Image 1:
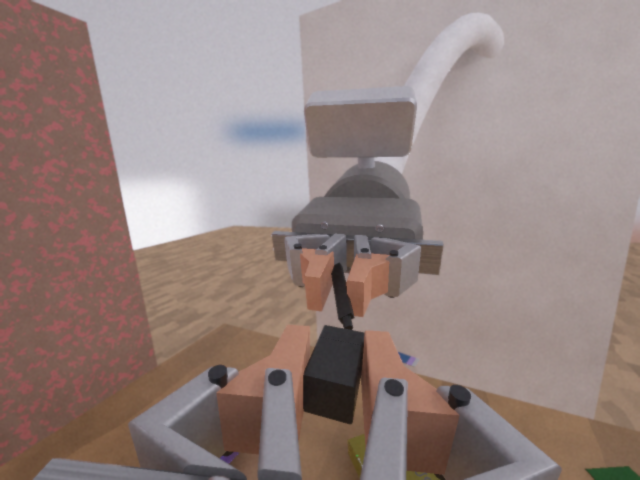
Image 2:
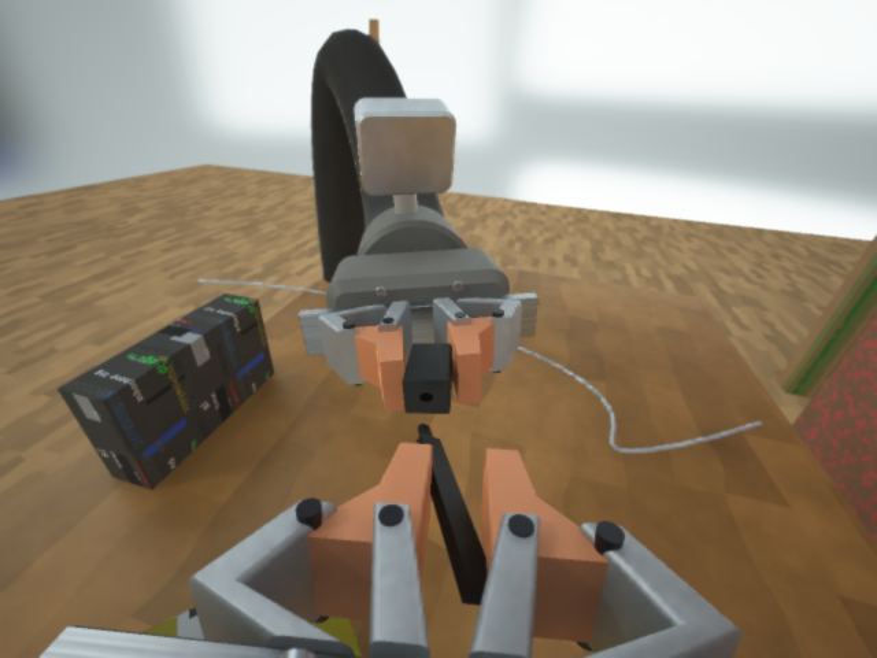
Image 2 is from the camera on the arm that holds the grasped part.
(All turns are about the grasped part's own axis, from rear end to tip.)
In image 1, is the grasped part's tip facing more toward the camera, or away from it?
toward
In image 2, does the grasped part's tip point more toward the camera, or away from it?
away
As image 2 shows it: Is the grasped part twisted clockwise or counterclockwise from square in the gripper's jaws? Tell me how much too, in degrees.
clockwise, 27°
